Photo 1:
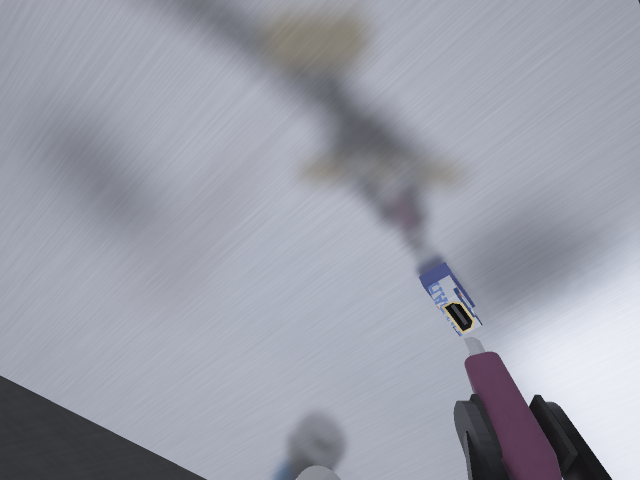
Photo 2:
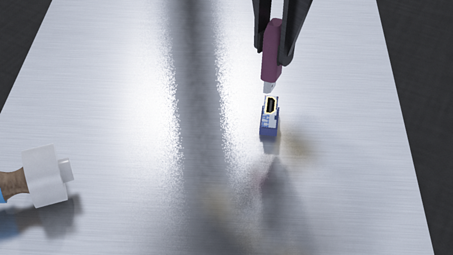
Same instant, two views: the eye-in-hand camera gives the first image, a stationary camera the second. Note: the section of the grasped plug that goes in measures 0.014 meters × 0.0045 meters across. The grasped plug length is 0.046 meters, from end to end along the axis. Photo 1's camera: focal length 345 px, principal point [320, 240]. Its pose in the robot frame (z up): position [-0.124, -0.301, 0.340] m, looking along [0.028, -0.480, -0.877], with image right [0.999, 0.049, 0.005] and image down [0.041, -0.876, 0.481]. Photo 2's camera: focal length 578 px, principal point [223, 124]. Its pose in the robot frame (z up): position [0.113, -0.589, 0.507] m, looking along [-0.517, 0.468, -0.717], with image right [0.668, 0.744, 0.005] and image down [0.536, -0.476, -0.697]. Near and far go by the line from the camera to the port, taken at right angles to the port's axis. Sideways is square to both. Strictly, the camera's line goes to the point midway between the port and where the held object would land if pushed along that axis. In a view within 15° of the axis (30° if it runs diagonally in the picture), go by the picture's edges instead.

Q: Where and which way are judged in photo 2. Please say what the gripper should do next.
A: Swing the grasped plug's rear end 10 degrees towards the camera, pivoting on its tip. Twist it 15 degrees counterclockwise, as seen from its rear end. Move the grasped plug 0.1 cm right and 0.1 cm away from the camera. Then push it straight in.
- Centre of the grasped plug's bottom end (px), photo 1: [475, 353]
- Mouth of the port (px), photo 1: [460, 316]
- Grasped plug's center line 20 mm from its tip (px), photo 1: [499, 402]
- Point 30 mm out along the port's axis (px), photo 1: [498, 387]
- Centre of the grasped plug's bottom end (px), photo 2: [269, 88]
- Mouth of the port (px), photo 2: [270, 105]
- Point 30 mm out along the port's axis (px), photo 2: [273, 70]
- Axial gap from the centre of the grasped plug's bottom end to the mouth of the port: 1.6 cm
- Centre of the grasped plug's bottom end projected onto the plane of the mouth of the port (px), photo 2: [268, 106]
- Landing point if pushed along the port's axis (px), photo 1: [458, 320]
